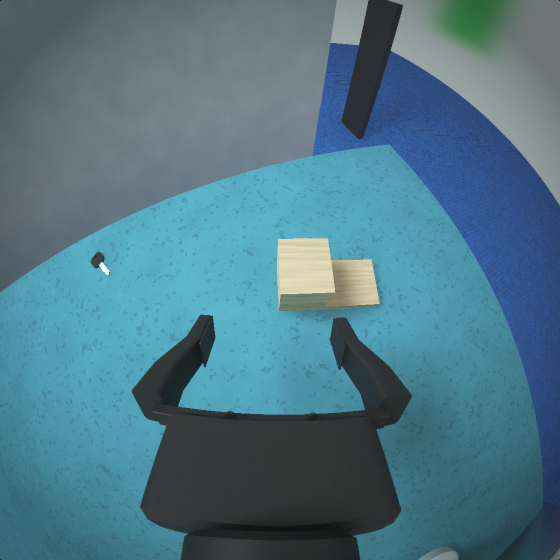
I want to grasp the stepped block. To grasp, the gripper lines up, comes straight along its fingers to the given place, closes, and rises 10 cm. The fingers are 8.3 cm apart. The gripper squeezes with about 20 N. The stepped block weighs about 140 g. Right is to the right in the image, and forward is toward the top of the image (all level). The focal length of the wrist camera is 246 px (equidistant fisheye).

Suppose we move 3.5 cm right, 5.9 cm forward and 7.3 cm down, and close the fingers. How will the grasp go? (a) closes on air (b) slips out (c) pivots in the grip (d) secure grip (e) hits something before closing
d

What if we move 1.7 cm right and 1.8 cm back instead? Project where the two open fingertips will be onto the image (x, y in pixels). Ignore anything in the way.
[236, 352] and [355, 353]

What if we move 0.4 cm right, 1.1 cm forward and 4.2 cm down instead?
[230, 323] and [324, 325]

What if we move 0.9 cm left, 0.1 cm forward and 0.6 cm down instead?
[204, 326] and [317, 329]

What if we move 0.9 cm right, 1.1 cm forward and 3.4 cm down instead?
[234, 322] and [331, 323]

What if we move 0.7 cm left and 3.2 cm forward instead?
[209, 284] and [320, 286]

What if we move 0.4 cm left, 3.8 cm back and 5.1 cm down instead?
[220, 378] and [314, 381]

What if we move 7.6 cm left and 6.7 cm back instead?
[118, 405] and [221, 423]

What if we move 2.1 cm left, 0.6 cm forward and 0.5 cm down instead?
[190, 319] and [301, 323]
